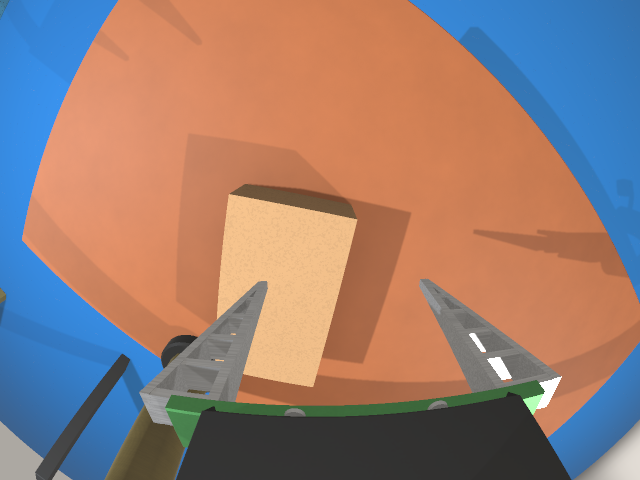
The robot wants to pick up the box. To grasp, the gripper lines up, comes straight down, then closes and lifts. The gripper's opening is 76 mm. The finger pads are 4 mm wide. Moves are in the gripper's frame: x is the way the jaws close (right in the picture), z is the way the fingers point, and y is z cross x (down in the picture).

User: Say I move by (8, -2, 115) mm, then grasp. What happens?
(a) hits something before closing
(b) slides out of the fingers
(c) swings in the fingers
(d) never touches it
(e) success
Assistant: d

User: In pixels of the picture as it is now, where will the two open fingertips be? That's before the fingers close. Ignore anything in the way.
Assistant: (300, 221) and (390, 220)
